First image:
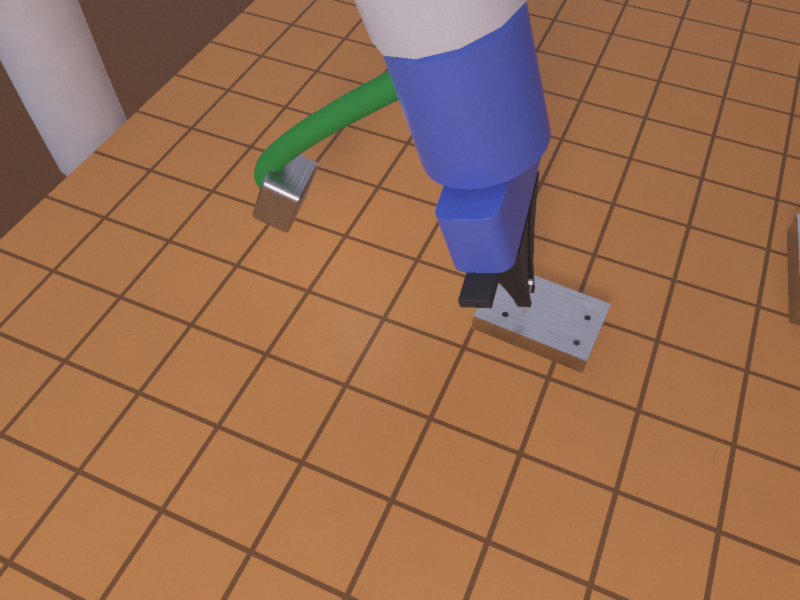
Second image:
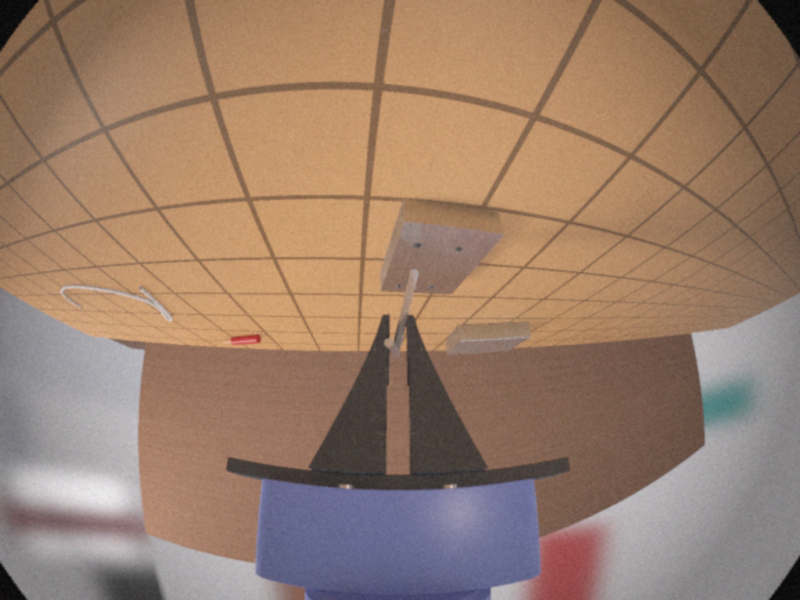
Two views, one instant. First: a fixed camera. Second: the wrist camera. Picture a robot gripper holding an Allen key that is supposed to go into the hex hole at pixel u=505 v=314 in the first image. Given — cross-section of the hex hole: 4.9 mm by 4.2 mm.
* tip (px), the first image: (523, 311)
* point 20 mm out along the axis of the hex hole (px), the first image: (509, 295)
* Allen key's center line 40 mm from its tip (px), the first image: (528, 285)
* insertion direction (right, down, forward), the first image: [-0.01, 0.62, 0.79]
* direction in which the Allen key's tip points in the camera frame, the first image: [0.09, 0.41, 0.91]
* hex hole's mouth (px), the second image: (417, 245)
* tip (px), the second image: (414, 271)
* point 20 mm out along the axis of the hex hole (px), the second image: (420, 281)
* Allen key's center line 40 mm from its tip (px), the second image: (396, 345)
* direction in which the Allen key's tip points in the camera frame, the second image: [0.23, -0.90, 0.37]
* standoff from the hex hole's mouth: 8.8 mm
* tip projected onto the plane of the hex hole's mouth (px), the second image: (413, 256)
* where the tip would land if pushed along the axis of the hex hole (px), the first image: (521, 320)

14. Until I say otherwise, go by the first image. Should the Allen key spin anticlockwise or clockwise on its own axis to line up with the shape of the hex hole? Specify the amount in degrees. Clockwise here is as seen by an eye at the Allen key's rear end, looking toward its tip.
Can't tell exactly from this view: somewhere between 48.0 deg clockwise and 13.0 deg clockwise. A closer look or another angle would help.

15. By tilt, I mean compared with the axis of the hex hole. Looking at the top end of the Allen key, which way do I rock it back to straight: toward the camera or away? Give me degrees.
Away from the camera, 15.2°

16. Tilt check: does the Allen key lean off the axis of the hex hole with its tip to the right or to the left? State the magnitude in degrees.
right, 1.8 deg

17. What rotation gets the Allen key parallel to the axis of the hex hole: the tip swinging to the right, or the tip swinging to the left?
left

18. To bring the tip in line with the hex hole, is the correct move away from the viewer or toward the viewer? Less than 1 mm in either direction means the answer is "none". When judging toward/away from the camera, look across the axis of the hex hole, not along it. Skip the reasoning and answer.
away

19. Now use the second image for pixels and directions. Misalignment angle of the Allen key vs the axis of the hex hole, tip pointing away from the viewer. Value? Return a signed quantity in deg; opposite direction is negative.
3.1

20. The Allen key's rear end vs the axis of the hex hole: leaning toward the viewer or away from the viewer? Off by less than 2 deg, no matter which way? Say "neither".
toward
